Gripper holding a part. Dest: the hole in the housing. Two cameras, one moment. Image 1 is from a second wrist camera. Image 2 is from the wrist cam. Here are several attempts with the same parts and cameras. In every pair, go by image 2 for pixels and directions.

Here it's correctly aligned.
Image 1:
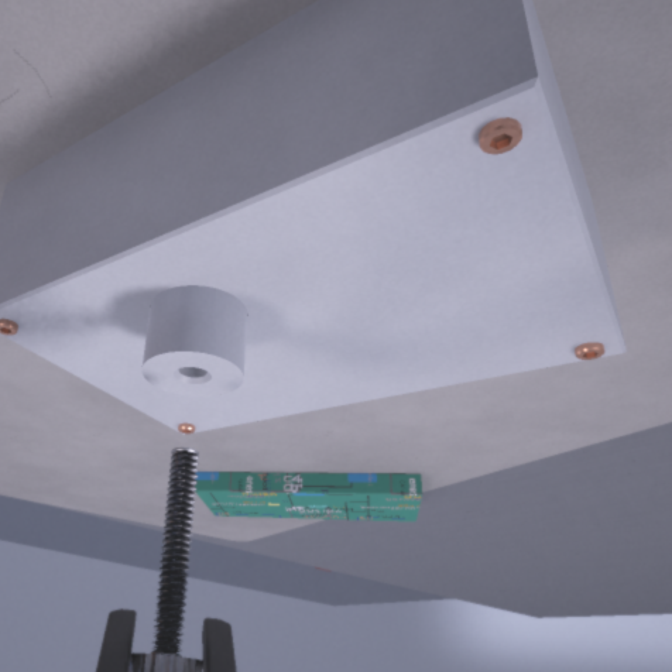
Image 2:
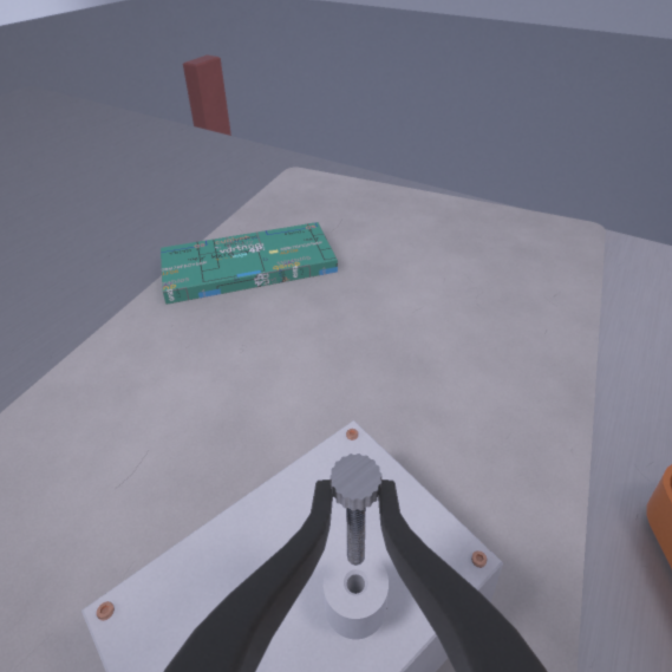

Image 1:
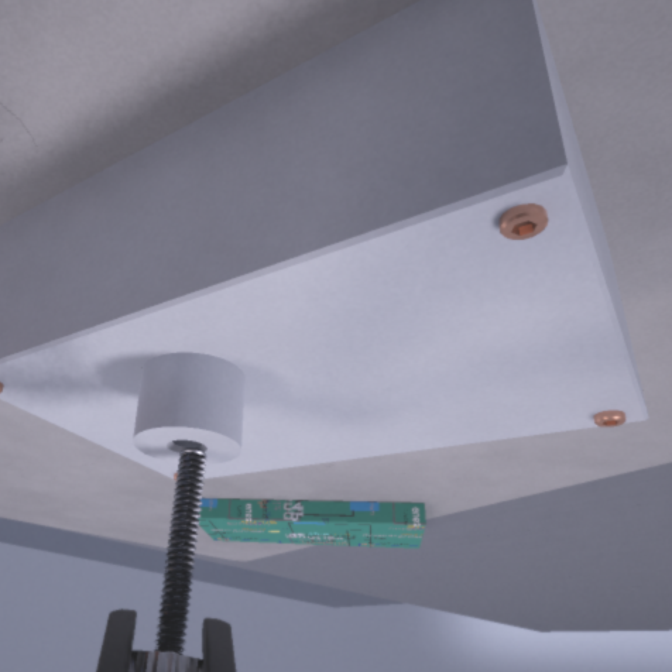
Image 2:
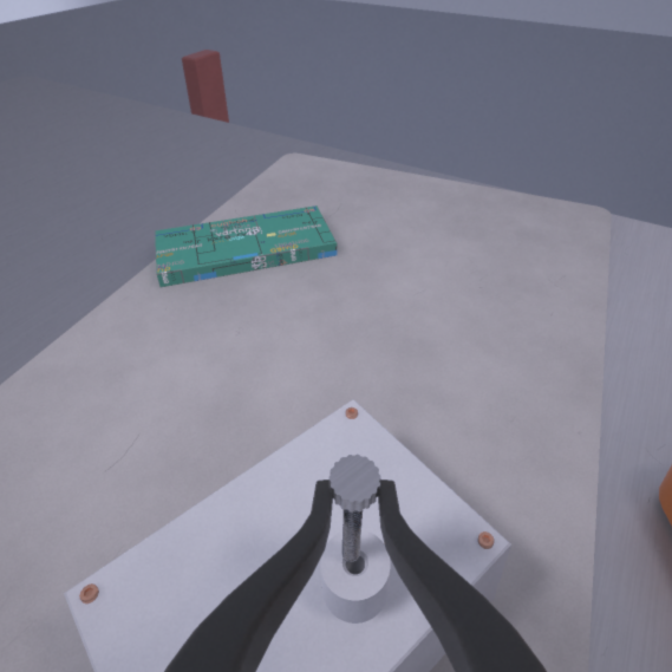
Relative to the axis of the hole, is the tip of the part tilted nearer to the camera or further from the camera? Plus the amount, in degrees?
2° further
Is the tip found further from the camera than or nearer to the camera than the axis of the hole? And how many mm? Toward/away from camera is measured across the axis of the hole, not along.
2.3 mm further
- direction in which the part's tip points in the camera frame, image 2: [-0.03, 0.80, 0.60]

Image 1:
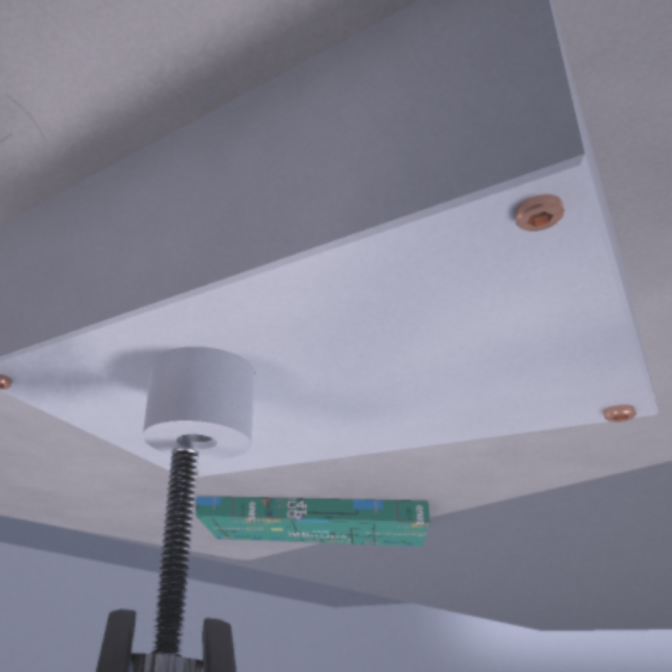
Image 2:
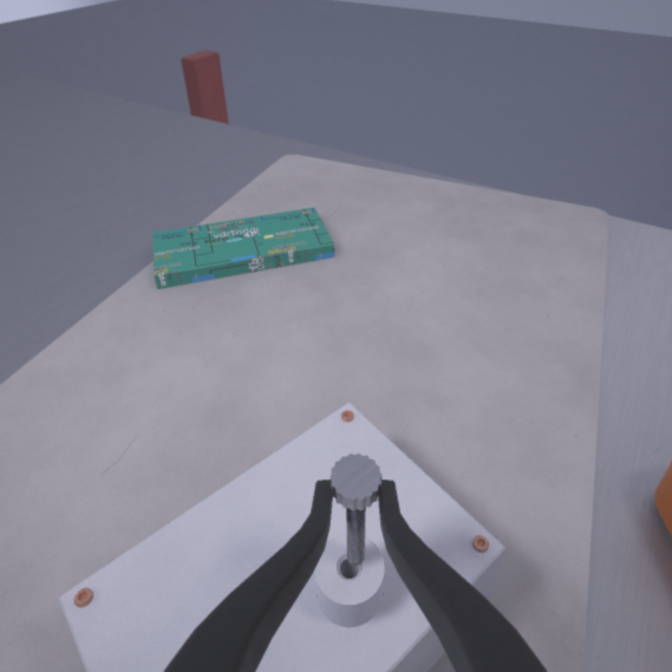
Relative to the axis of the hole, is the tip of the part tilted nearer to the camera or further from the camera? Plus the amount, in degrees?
0°
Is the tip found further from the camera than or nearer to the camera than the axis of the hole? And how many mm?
2.0 mm further
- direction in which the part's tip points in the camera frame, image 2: [0.00, 0.82, 0.58]

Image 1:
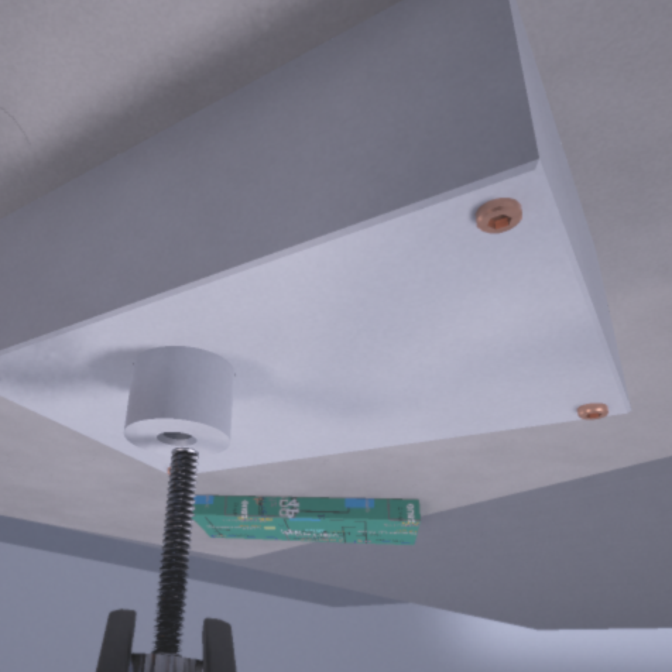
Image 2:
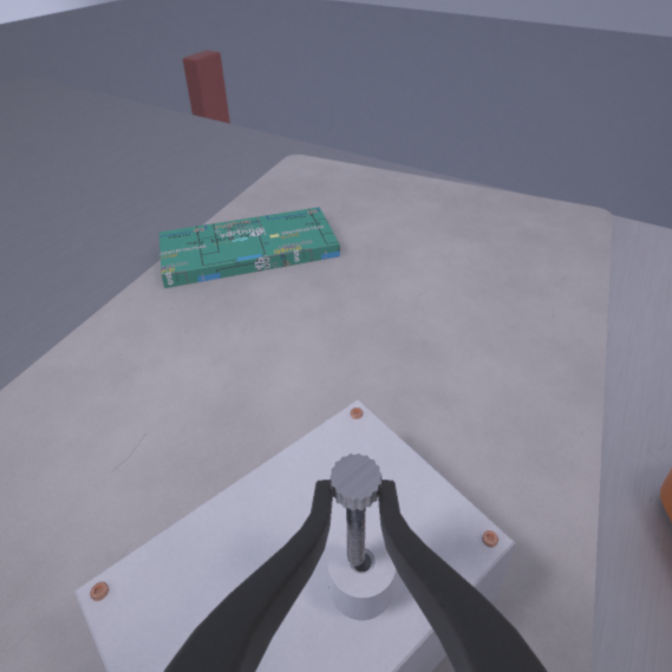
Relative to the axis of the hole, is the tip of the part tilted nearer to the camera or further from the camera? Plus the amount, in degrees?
0°
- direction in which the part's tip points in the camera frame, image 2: [0.00, 0.82, 0.58]

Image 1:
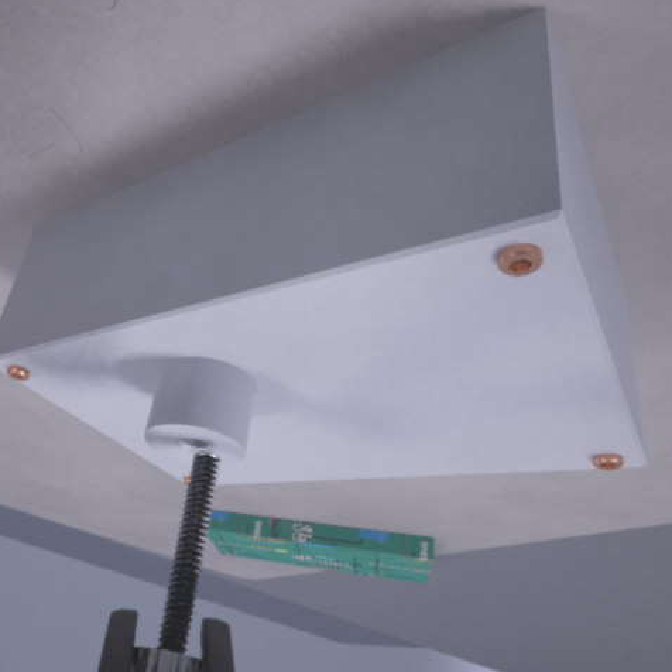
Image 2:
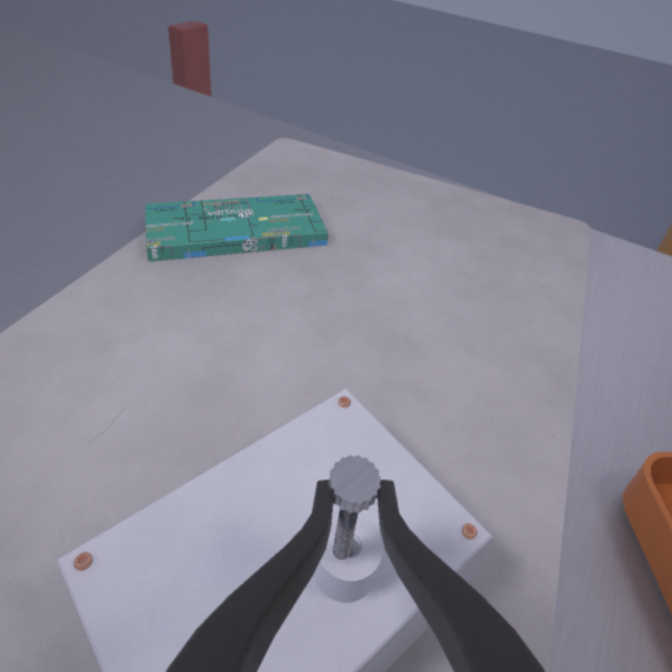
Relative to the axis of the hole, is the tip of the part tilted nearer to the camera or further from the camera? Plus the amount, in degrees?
2° further
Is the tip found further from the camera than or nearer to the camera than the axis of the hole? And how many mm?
3.3 mm nearer
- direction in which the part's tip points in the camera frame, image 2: [-0.10, 0.78, 0.62]

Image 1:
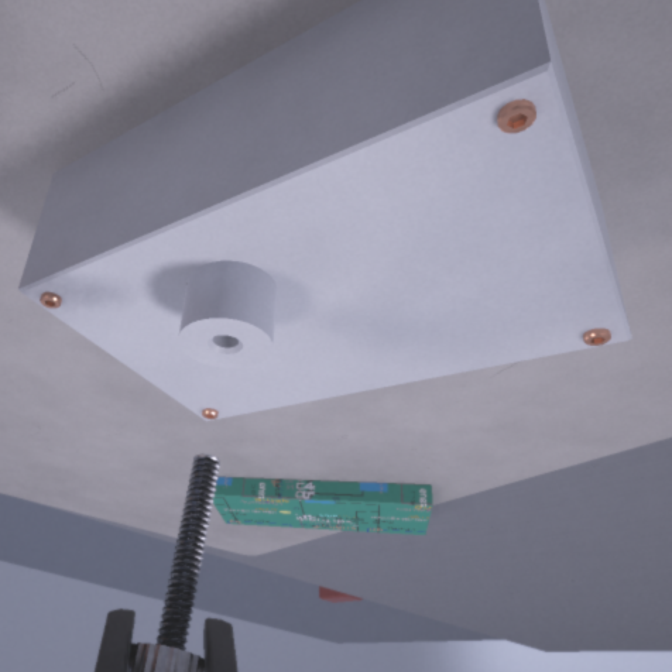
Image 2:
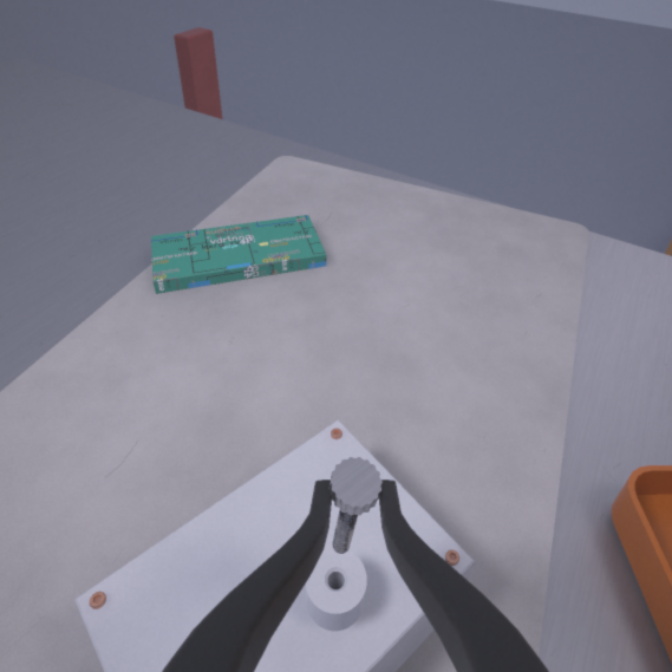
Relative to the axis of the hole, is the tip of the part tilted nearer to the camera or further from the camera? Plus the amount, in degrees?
4° further
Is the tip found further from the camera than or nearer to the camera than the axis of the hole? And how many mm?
1.2 mm nearer
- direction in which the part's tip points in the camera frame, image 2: [-0.11, 0.74, 0.66]
